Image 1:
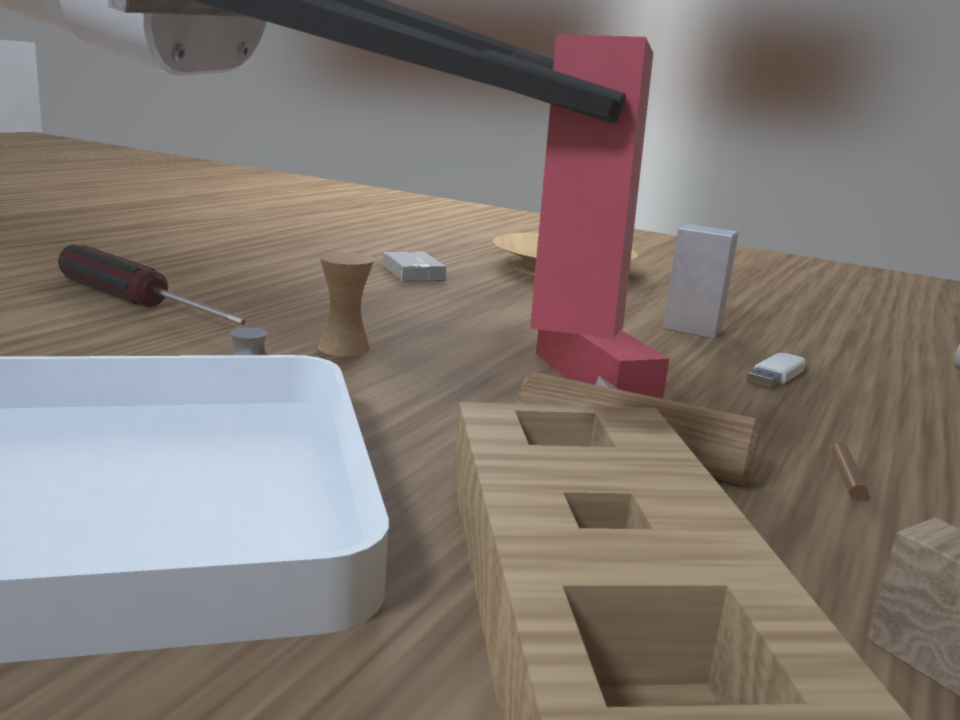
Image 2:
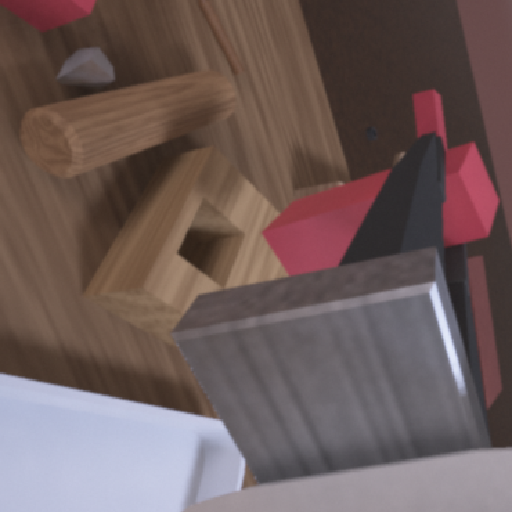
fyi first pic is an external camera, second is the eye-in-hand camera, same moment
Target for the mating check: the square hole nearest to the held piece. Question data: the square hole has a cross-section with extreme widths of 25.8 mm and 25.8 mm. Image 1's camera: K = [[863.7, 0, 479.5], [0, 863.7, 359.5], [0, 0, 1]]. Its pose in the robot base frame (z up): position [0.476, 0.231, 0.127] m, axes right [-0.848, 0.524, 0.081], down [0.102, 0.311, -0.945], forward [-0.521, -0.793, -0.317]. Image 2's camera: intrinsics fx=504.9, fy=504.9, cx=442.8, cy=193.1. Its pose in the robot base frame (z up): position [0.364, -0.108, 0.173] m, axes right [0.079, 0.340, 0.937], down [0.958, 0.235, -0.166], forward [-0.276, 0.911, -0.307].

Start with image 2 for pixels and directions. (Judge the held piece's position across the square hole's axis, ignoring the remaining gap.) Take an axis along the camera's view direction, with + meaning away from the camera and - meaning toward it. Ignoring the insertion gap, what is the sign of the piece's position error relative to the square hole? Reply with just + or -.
+
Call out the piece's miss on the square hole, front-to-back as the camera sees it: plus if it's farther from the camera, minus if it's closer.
+3.9 mm
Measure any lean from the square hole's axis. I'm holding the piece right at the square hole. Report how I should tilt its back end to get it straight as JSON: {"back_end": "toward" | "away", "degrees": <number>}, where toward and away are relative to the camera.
{"back_end": "away", "degrees": 5}
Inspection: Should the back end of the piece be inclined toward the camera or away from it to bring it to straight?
The back end should be inclined 5° away from the camera.
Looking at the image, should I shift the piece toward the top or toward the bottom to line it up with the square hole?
Shift it toward the top of the image.
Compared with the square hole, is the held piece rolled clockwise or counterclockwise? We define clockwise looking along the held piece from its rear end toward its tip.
Clockwise
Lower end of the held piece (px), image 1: [578, 328]
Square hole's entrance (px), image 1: [563, 428]
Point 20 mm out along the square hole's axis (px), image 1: [571, 365]
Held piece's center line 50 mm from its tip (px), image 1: [596, 146]
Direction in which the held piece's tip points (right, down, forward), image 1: [-0.08, 0.98, 0.19]
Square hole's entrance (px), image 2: [213, 243]
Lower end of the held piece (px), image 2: [293, 241]
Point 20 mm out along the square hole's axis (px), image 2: [256, 235]
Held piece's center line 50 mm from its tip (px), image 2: [408, 208]
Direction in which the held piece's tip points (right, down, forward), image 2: [-0.88, 0.26, 0.39]
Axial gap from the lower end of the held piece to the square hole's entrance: 33.1 mm
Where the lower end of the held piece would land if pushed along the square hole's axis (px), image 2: [222, 252]
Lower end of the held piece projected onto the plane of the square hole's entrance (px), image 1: [564, 435]
